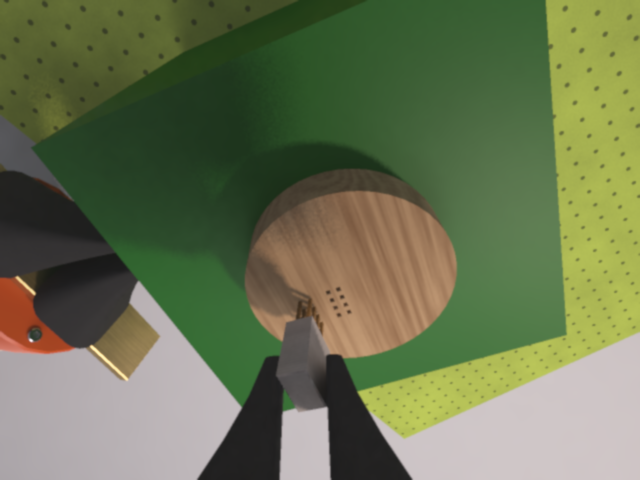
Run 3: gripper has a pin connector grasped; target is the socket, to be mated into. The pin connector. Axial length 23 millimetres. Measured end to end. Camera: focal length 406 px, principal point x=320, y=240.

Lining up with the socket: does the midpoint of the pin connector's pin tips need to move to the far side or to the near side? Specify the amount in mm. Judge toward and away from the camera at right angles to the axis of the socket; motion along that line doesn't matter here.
near side, 2.2 mm
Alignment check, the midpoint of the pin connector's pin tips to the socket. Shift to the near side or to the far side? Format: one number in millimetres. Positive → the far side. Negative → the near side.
-2.2
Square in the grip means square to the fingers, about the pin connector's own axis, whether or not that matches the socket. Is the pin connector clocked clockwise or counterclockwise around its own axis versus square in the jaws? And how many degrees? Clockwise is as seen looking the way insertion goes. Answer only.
counterclockwise, 20°
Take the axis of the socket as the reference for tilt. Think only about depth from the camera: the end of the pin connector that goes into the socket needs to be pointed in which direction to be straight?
Toward the camera
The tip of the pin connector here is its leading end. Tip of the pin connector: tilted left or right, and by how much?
Right by 5°
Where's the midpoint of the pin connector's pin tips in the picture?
x=311, y=312
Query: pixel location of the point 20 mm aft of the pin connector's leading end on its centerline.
x=303, y=381
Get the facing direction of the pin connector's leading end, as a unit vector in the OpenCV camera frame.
[0.06, -0.52, 0.85]
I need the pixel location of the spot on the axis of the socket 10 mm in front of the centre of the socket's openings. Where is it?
x=342, y=333
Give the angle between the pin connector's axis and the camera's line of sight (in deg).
42°
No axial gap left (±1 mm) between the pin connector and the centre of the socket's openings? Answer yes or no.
yes
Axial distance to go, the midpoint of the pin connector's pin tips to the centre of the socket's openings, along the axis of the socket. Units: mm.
0.5 mm
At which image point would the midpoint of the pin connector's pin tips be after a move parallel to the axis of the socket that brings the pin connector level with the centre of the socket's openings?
x=311, y=311
